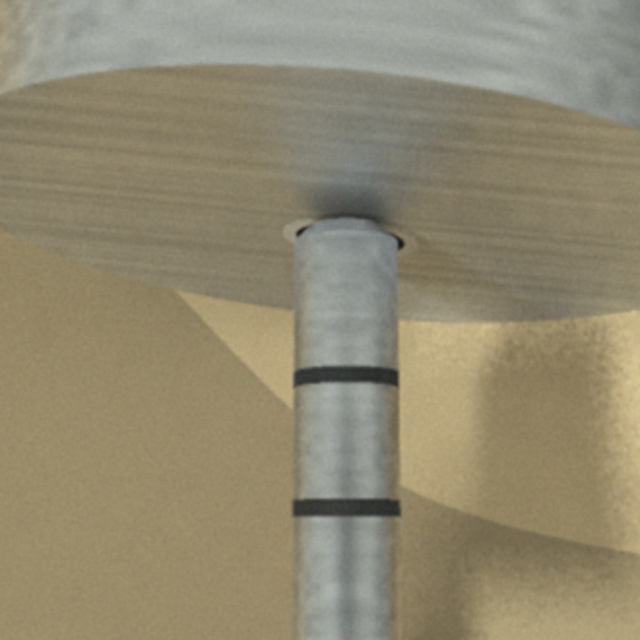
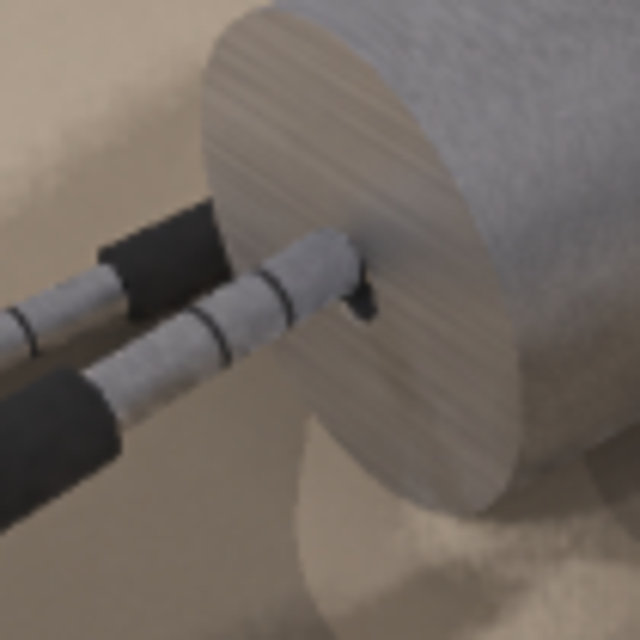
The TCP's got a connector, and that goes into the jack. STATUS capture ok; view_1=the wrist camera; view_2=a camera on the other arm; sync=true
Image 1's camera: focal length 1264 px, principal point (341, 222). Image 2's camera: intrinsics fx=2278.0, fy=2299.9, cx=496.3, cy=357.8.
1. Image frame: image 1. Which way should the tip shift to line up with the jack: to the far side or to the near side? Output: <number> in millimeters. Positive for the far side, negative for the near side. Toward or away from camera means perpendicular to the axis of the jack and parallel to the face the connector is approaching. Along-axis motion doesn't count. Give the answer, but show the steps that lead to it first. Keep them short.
Image 1: tip at (346, 227), jack at (350, 239)
Image 2: tip at (345, 253), jack at (354, 287)
Let g be the gap along the axis, d the offset away from image 1's camera, and s the offset to the right in image 1
s ≈ -0.3 mm
In image 1 it looks -0.7 mm out along the axis: 0.96 g + 0.27 d = -0.7
In image 2 it looks -3.2 mm across the axis (down is positive): 0.78 d + 0.63 s = -3.2
Solving: g = 0.4 mm, d = -3.9 mm
So: 3.9
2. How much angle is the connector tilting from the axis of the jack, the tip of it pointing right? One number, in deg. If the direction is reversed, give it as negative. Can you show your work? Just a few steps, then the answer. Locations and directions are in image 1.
Tip at (346, 227)
20 mm back along its center line: (346, 561)
If it were straight, that would be at (312, 559)
The difference has a component of 33.8 px right
At about 17.33 px/mm, that's 33.8 / 17.33 = 2.0 mm
Its back end leans asin(2.0 / 20) = 6° that way, so its tip points left
So: -6
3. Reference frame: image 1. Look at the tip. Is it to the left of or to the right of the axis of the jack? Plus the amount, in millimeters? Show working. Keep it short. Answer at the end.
Tip at (346, 227), jack at (350, 239)
Gap along the axis ≈ 0.4 mm
Pushed straight in, it lands at (346, 221)
Its miss has a component of 5.2 px left
Scale that way ≈ 15.75 px/mm
Offset = 5.2 / 15.75 = 0.3 mm
So: 0.3 mm left
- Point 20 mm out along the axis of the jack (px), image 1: (318, 555)
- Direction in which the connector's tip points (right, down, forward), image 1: [0.00, -0.97, 0.25]
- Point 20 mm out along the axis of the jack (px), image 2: (175, 375)
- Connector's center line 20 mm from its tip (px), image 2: (177, 357)
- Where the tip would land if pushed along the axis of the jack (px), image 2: (348, 251)
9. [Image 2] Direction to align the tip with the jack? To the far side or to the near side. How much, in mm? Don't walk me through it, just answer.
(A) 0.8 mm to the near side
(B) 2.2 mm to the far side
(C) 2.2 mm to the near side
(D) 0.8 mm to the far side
B
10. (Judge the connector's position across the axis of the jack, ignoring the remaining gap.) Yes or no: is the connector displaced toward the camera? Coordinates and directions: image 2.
Yes
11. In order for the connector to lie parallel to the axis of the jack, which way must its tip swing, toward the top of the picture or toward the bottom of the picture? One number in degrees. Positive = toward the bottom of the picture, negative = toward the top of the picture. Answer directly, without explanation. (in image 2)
5
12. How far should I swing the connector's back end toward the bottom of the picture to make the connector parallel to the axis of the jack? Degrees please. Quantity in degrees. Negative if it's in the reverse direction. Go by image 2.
-5
